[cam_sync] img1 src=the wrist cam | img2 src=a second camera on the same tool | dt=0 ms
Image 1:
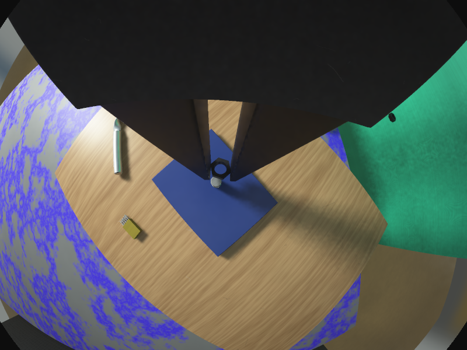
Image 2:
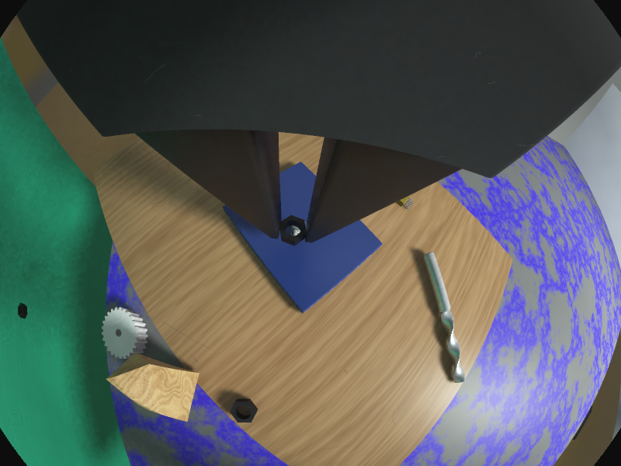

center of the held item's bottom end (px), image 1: (220, 170)
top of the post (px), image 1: (216, 181)
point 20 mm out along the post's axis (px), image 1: (215, 178)
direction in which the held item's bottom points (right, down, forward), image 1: [-0.09, 0.19, 0.98]
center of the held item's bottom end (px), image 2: (292, 233)
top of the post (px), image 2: (298, 224)
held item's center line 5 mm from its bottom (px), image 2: (292, 230)
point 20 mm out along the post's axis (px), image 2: (300, 209)
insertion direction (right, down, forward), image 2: [-0.11, 0.43, 0.90]
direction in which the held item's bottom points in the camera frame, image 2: [-0.10, 0.39, 0.91]
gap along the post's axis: 4.7 mm
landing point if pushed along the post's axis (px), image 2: (292, 236)
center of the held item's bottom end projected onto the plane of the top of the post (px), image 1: (220, 170)
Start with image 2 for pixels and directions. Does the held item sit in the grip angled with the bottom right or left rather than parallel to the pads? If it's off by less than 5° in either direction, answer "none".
none
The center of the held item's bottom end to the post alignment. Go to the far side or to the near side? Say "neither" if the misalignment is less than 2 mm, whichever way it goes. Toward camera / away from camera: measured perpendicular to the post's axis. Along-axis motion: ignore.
far side
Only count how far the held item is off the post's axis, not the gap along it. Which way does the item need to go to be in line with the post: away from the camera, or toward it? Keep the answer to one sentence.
It needs to go away from the camera.
